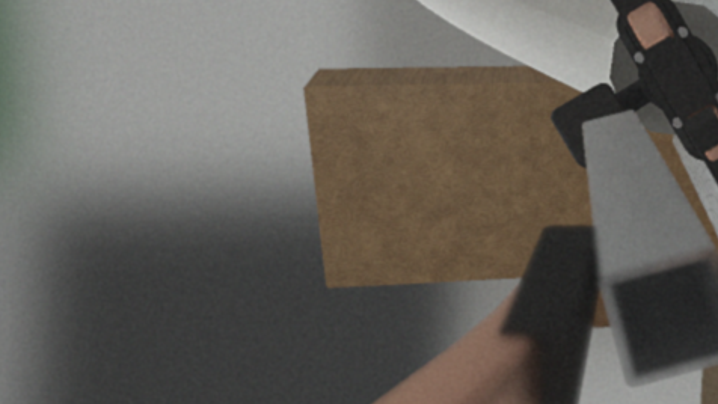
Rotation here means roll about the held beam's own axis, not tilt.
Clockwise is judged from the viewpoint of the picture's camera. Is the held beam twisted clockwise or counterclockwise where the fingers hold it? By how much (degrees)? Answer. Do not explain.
Counterclockwise, 14°
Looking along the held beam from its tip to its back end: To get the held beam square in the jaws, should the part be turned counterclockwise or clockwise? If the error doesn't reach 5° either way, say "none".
Counterclockwise
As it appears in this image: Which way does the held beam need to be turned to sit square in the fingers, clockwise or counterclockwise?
Clockwise
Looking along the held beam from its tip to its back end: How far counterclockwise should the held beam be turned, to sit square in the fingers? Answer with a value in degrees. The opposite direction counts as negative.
14
